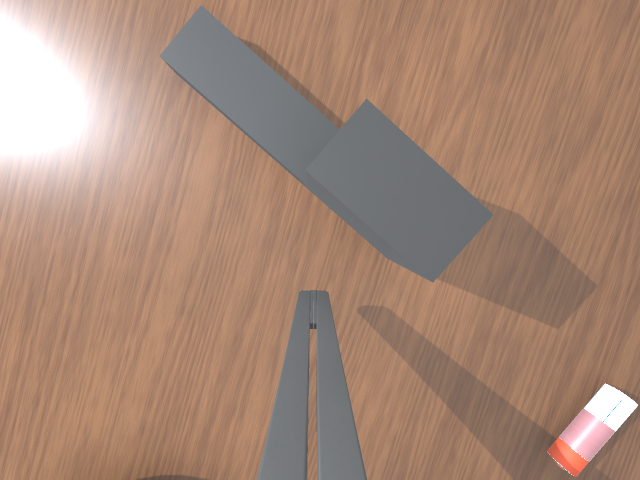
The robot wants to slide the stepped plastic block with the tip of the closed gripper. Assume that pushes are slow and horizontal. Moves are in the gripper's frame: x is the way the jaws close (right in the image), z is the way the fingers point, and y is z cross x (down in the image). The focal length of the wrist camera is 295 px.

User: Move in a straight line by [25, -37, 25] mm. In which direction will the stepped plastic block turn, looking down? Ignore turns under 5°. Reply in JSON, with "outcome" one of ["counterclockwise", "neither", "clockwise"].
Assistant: {"outcome": "counterclockwise"}

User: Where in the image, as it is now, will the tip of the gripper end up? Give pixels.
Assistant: [369, 195]

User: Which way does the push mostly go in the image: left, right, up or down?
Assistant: up
